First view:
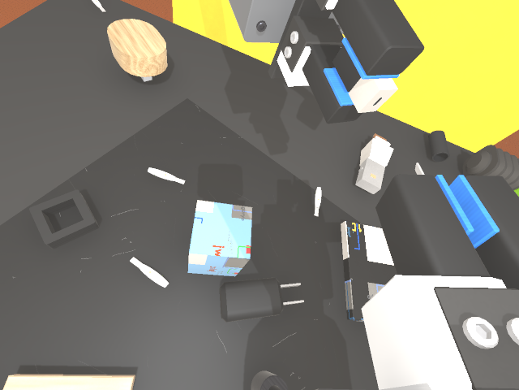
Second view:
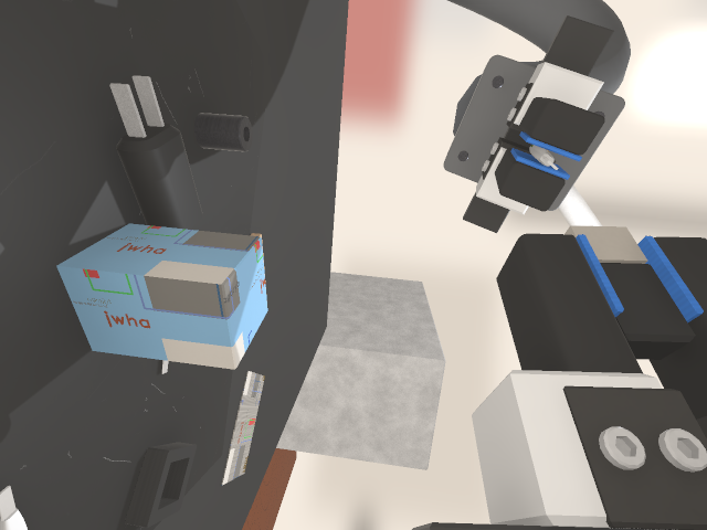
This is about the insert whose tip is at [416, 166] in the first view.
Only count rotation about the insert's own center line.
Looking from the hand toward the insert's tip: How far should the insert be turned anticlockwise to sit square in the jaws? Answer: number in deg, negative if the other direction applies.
-18.7
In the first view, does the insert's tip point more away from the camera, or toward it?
away
